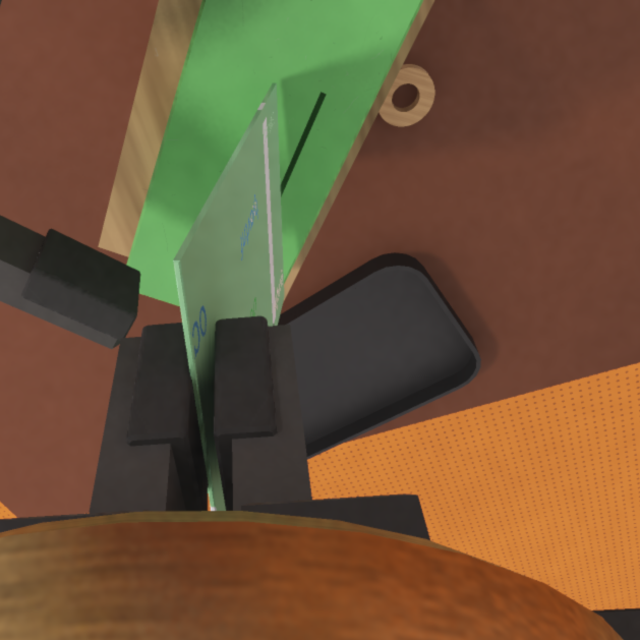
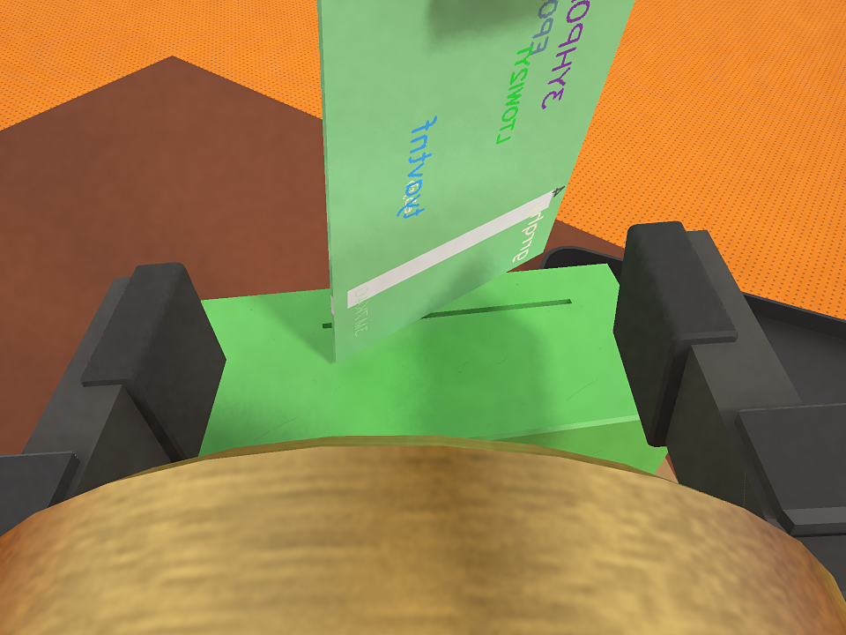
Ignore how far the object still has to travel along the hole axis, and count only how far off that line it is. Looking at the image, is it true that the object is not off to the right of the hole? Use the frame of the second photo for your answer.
Yes

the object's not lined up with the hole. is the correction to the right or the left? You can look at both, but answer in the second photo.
to the right

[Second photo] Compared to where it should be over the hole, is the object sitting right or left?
left

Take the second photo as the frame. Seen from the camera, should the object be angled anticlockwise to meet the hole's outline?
No

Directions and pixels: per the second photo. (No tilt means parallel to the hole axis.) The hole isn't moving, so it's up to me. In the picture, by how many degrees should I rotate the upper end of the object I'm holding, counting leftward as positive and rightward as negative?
2.4°

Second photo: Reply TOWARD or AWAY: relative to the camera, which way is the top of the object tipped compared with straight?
TOWARD

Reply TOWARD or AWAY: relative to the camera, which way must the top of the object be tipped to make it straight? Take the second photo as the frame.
AWAY
